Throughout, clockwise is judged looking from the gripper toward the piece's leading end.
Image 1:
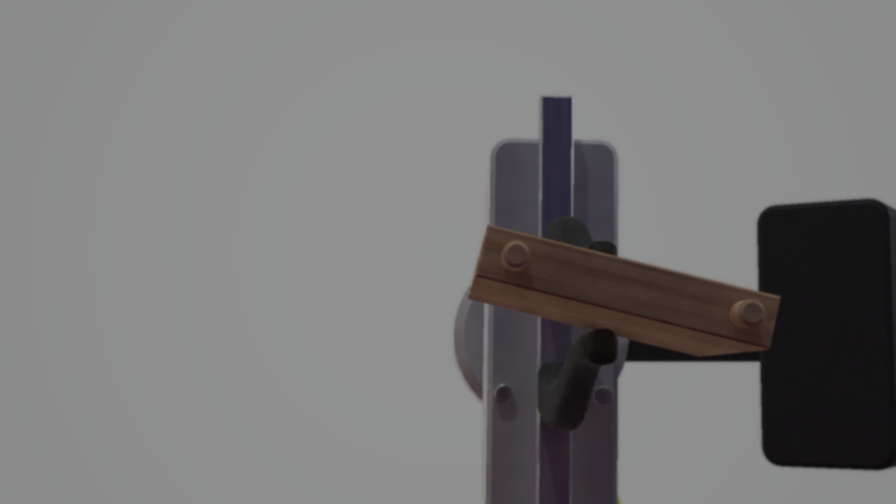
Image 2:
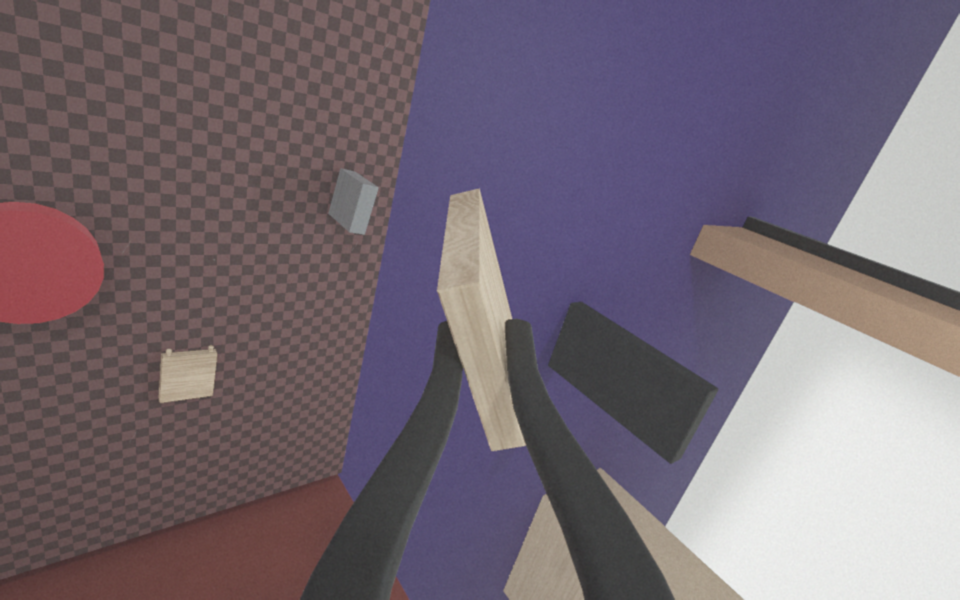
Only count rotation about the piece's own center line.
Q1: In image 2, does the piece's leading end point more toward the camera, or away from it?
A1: away

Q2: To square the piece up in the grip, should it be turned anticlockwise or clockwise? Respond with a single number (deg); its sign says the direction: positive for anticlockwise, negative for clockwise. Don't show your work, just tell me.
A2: -13

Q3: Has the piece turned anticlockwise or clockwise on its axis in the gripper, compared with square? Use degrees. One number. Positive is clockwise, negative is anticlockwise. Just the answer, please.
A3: -13
